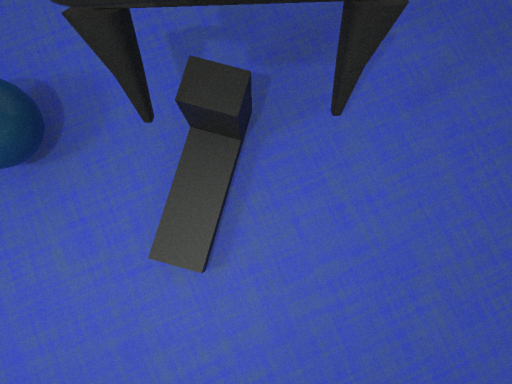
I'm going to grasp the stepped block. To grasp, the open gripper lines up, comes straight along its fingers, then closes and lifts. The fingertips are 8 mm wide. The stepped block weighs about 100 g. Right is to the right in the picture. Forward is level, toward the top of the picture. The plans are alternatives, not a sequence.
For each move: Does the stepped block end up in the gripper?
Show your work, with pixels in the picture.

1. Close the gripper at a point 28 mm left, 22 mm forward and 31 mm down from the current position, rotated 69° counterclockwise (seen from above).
Open fingertips: [175, 171] and [227, 37]
Their height above the table: 30 mm
Way in: clear.
The fingers overlap it by 16 mm from their tips.
Width at the pads: 28 mm
Once gripped, the pads press on it head-on.
Weight: about 100 g
Center of mass: [208, 150]
The pads can hold that.
Answer: Yes

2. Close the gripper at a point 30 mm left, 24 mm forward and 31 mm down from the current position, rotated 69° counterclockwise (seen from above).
Open fingertips: [171, 169] and [223, 34]
Their height above the table: 30 mm
Way in: clear.
The fingers overlap it by 12 mm from their tips.
Width at the pads: 28 mm
Once gripped, the pads press on it head-on.
Weight: about 100 g
Center of mass: [208, 150]
The pads can hold that.
Answer: Yes

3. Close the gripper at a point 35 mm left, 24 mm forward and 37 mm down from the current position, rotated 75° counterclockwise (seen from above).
Open fingertips: [173, 173] and [210, 38]
Their height above the table: 24 mm
Way in: clear.
The fingers overlap it by 5 mm from their tips.
Width at the pads: 27 mm
Once gripped, the pads press on it head-on.
Weight: about 100 g
Center of mass: [208, 150]
The pads can hold that.
Answer: Yes

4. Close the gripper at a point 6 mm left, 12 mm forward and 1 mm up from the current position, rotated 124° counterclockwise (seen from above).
Open fingertips: [180, 29] and [285, 165]
Their height above the table: 63 mm
Way in: clear.
Between the pads: nothing. They close 1 mm short of it.
Answer: No

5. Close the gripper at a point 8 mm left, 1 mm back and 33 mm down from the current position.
Open fingertips: [155, 139] and [307, 134]
Their height above the table: 28 mm
Way in: clear.
The fingers overlap it by 44 mm from their tips.
Width at the pads: 44 mm
Once gripped, the pads press on it head-on.
Weight: about 100 g
Center of mass: [208, 150]
The pads can hold that.
Answer: Yes
